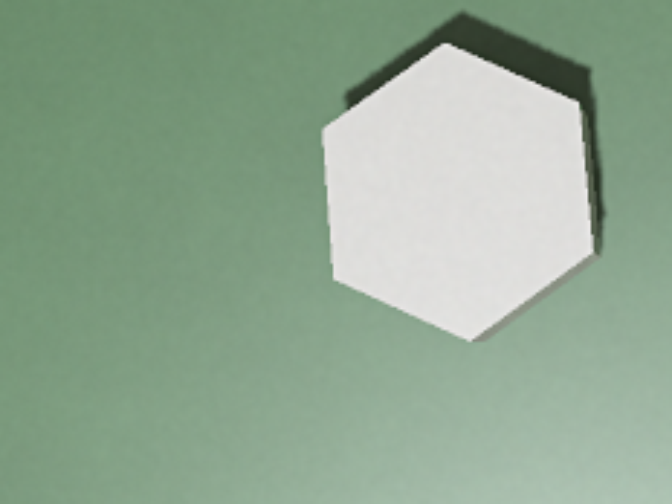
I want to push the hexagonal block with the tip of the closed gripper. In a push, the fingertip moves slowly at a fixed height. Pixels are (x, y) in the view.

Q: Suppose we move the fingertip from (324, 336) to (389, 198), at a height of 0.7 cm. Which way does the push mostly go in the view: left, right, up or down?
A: up

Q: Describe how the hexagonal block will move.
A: It slides, and turns clockwise by about 25° (seen from above).
